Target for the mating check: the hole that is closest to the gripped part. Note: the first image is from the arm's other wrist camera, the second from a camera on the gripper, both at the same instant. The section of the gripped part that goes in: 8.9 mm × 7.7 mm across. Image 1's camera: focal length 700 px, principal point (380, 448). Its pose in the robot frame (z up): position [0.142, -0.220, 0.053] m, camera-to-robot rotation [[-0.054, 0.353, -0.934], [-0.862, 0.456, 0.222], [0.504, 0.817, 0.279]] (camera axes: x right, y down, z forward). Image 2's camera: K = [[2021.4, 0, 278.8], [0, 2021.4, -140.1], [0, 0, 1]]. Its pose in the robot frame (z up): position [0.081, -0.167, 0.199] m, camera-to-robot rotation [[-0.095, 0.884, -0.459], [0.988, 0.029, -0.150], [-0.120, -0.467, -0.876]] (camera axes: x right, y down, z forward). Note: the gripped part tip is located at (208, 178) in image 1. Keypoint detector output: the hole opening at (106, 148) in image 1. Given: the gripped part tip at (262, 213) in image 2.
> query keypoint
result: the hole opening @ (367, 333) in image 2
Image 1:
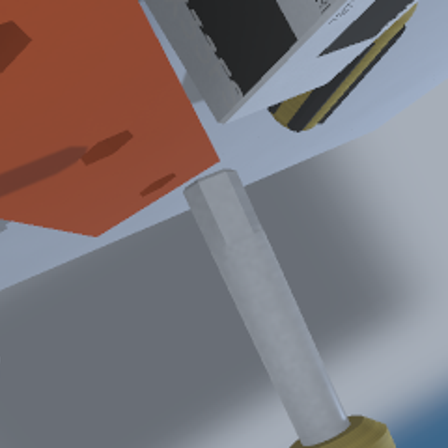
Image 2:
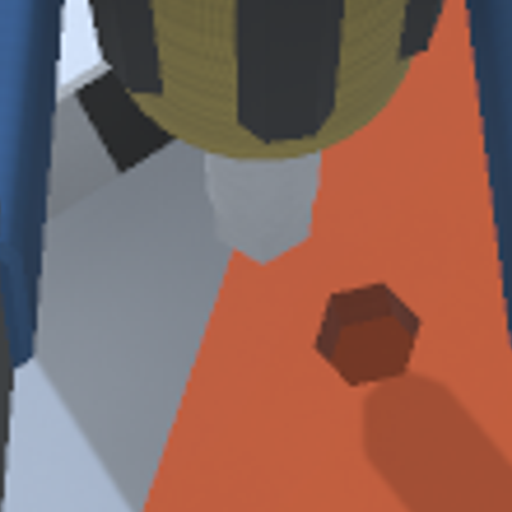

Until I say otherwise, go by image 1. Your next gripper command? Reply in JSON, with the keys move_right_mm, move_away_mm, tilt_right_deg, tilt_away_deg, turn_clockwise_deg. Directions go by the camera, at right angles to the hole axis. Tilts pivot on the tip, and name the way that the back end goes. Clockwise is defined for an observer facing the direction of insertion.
{"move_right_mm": -10.2, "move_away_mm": -4.4, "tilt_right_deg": 8, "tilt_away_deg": 0, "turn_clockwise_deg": 19}
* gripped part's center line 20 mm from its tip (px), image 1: (265, 301)
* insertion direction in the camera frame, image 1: [-0.50, -0.82, -0.28]
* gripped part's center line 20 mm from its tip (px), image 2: (262, 140)
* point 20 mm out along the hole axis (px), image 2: (346, 265)
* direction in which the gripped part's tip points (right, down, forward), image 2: [-0.01, 0.43, 0.90]
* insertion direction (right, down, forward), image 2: [0.12, 0.47, 0.88]
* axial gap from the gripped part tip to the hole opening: 10 mm
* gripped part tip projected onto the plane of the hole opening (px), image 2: (276, 248)
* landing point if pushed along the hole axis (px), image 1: (171, 118)
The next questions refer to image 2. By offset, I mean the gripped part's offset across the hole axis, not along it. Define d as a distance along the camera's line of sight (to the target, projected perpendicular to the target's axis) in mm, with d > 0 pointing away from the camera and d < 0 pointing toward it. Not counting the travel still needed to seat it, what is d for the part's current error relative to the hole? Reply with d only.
10
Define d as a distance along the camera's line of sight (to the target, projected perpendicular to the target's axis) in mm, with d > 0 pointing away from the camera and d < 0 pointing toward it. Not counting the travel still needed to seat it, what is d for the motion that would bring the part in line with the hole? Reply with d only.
-10
